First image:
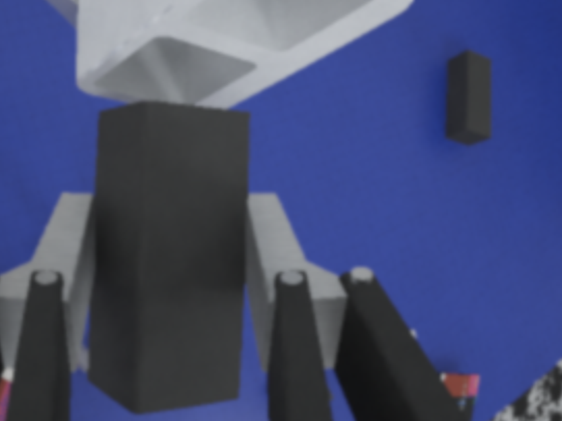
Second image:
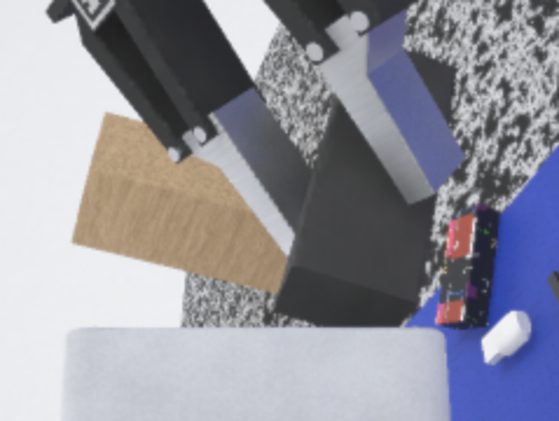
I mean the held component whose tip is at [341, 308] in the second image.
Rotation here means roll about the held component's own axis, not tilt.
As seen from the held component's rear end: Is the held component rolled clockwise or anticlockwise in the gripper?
clockwise

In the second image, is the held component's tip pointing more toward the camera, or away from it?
toward
